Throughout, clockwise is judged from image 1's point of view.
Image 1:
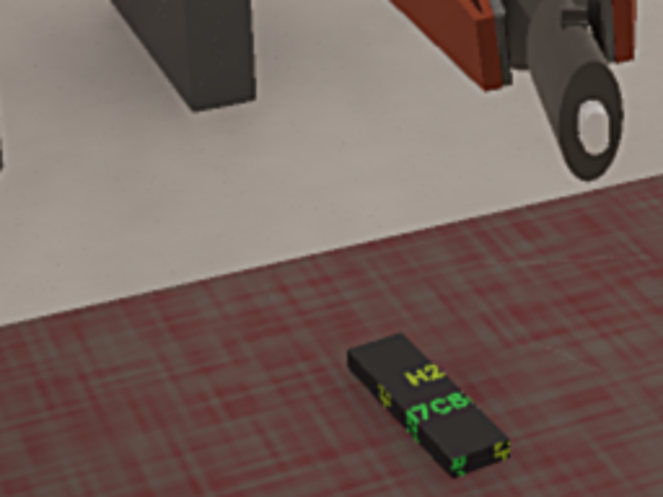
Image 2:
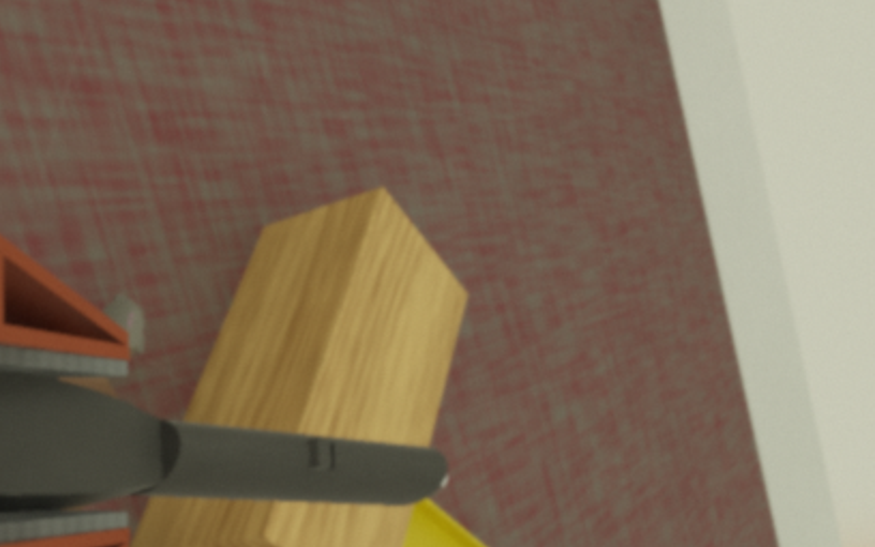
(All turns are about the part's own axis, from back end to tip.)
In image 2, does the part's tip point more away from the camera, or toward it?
Away
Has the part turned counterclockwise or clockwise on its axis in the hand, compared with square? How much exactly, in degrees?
Clockwise, 13 degrees
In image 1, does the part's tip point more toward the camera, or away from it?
Toward
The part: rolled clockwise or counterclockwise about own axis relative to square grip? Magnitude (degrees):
Clockwise, 13 degrees
